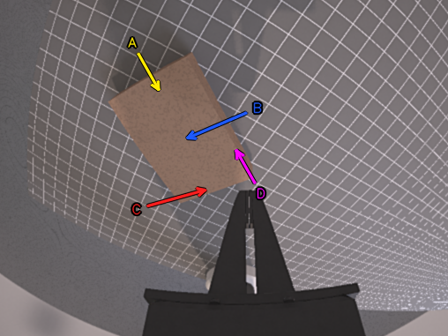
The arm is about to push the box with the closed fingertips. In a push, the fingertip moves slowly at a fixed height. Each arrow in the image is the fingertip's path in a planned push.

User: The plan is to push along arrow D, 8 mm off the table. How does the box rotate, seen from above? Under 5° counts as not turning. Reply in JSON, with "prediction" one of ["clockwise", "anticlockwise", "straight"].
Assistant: {"prediction": "anticlockwise"}
